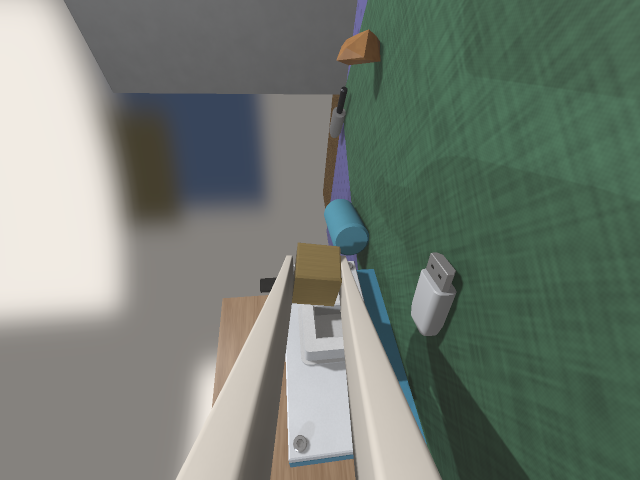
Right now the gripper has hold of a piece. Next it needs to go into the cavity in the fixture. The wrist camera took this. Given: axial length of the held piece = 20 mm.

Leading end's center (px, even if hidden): [313, 288]
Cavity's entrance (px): [332, 319]
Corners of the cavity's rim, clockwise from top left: [314, 306], [346, 303], [352, 334], [317, 337]
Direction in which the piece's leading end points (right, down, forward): [-0.14, 0.68, 0.72]
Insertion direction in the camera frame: [-0.05, 0.68, 0.73]
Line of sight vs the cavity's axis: 28 degrees
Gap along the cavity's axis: 38.4 mm
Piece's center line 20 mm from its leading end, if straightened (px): [314, 260]
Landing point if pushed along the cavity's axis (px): [311, 326]
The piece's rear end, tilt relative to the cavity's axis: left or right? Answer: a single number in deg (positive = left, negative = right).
-5
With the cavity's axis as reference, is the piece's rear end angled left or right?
Right
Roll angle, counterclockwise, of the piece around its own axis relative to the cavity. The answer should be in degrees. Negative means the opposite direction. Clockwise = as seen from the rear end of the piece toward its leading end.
-6
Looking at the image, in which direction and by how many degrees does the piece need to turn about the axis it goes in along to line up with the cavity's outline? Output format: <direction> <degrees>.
counterclockwise 6
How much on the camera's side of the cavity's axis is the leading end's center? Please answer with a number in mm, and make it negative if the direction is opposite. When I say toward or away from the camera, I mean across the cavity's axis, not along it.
5.9
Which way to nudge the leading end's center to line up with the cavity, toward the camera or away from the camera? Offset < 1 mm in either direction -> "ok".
Away
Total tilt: 6 degrees
